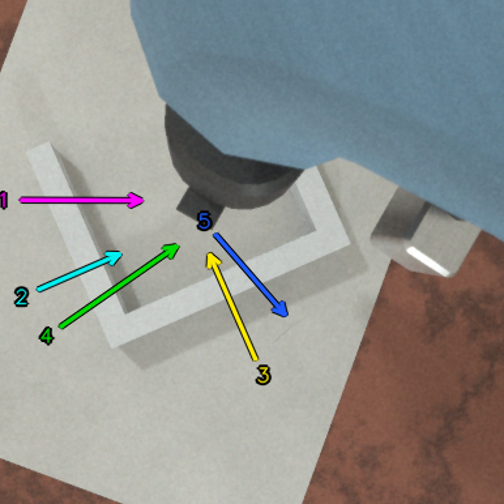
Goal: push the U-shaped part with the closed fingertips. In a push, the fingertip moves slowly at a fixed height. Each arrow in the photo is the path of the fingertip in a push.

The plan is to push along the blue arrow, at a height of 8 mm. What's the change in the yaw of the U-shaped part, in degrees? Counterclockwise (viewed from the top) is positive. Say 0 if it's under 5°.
0
